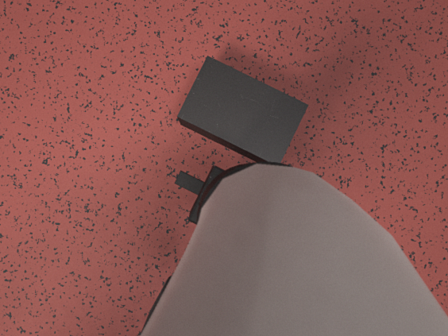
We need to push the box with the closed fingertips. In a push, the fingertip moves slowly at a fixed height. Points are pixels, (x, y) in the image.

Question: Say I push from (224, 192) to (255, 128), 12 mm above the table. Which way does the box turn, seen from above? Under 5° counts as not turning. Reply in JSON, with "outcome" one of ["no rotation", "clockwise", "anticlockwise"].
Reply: {"outcome": "anticlockwise"}
